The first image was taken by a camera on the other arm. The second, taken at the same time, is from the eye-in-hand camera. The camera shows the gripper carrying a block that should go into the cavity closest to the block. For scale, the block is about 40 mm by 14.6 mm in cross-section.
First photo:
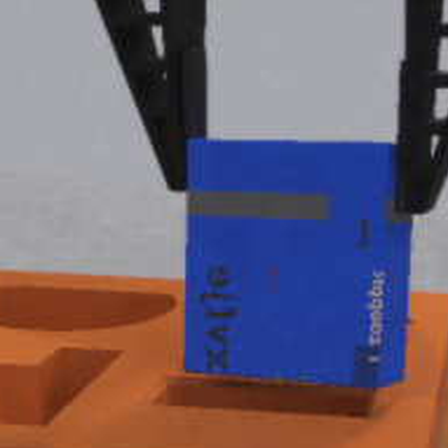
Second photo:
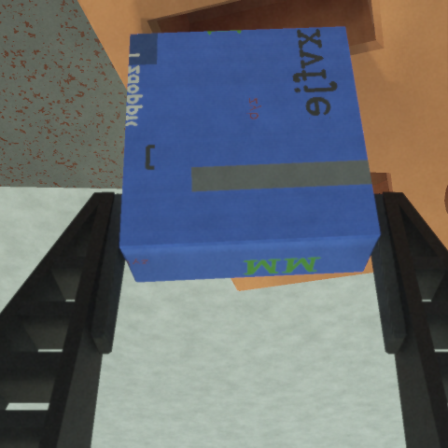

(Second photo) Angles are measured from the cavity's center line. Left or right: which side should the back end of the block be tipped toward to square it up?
Left
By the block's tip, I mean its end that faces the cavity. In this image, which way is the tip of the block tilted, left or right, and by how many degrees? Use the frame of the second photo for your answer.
Left, 3 degrees
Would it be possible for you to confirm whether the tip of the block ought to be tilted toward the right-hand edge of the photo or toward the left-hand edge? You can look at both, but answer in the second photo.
It ought to be tilted toward the right-hand edge.
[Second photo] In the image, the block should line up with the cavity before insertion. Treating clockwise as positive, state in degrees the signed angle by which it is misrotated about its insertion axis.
+15°
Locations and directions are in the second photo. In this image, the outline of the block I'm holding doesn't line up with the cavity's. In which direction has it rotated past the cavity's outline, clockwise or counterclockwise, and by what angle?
Clockwise, 15°.
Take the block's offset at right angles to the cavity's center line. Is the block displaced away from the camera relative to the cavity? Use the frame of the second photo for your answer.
Yes
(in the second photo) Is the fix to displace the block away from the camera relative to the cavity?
No
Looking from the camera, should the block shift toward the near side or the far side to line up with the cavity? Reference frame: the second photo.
Near side
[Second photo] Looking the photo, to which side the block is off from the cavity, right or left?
Left
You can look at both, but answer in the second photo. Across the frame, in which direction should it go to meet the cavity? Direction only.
right
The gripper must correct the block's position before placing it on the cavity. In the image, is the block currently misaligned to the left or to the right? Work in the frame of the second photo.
To the left
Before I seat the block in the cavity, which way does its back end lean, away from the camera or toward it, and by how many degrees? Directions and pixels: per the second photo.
Away from the camera, by 10 degrees.
